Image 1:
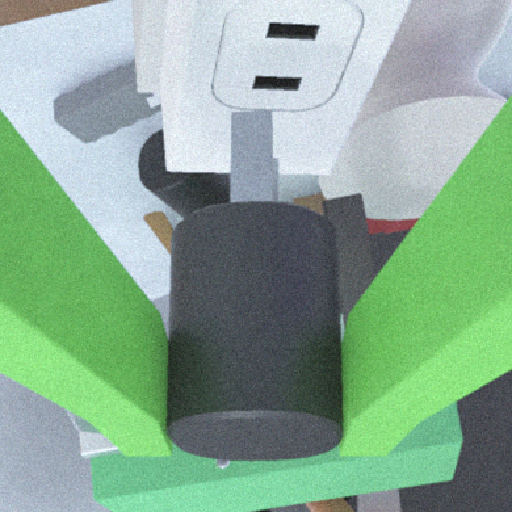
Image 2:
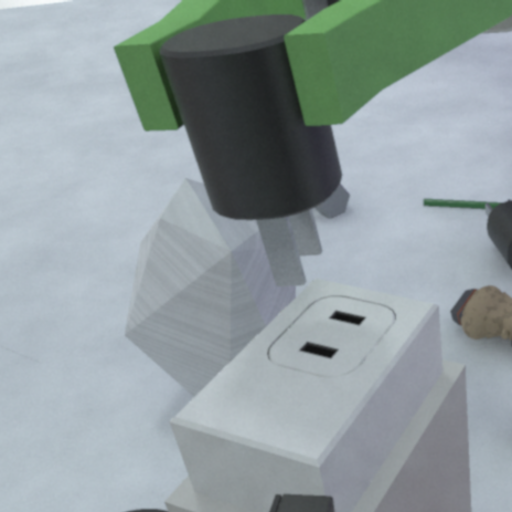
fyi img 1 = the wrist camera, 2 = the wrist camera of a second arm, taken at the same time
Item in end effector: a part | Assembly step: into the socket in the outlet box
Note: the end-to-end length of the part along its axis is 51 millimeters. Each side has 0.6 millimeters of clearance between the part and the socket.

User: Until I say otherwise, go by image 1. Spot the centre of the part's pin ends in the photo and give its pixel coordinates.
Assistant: (256, 136)

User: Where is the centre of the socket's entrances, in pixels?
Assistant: (284, 58)

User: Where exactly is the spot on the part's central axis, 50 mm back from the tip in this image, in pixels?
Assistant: (255, 435)

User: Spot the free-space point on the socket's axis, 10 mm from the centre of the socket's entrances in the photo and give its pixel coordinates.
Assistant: (290, 111)

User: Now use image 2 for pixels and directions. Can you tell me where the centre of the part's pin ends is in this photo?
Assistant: (300, 269)

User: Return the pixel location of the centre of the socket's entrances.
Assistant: (333, 333)

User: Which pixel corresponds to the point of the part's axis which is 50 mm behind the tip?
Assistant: (235, 36)

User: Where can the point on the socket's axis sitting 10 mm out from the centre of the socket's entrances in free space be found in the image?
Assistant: (327, 297)

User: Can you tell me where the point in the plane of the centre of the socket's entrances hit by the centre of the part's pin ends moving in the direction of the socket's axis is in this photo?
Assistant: (311, 325)

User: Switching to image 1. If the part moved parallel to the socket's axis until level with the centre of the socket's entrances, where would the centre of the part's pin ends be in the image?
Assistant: (247, 53)

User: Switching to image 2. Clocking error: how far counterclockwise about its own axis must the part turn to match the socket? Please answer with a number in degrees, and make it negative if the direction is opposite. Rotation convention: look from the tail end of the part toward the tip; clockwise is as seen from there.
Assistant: -16

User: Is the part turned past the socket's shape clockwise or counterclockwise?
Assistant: counterclockwise

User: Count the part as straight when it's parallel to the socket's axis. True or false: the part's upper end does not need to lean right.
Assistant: false

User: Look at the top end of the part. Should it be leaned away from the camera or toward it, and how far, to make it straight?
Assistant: Toward the camera, 3 degrees

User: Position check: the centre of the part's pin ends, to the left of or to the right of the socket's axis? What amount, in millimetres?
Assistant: left, 4.6 mm

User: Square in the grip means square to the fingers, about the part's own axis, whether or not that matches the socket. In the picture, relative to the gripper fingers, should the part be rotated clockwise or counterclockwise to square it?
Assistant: It should be rotated clockwise.

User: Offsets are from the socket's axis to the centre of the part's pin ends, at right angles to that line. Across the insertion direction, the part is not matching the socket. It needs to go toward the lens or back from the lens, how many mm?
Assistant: Toward the lens, 4.5 mm.

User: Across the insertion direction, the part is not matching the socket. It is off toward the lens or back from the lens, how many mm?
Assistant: Back from the lens, 4.5 mm.

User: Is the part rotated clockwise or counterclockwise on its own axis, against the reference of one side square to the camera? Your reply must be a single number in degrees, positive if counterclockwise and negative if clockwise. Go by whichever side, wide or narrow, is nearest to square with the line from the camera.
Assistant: -25
